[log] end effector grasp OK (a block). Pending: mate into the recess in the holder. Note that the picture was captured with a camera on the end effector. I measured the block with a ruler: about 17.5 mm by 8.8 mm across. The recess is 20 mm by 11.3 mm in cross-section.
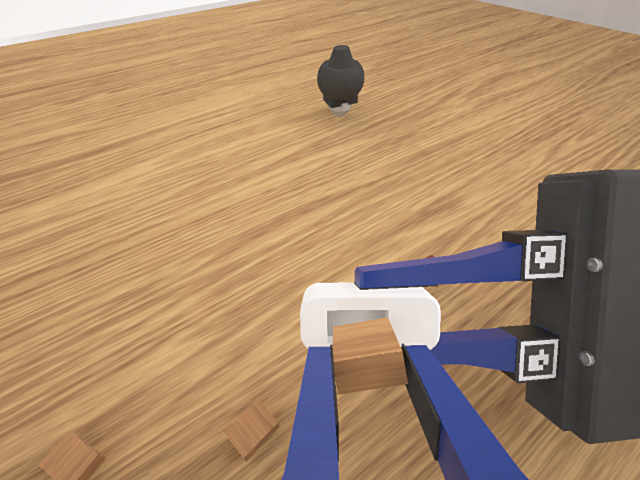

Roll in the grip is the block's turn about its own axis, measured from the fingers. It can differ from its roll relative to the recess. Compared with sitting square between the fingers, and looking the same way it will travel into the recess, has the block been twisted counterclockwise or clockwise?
counterclockwise

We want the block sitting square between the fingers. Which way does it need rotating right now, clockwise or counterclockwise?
It needs rotating clockwise, by 11°.

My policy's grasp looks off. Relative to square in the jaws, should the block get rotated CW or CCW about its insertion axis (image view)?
CW

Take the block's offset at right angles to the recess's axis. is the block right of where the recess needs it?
yes

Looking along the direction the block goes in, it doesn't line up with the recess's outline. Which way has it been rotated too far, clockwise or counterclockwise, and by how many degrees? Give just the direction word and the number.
counterclockwise 11

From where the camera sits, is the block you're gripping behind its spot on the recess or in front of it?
Behind

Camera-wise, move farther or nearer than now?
Nearer

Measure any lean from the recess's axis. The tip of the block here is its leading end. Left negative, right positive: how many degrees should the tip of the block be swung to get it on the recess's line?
-2°
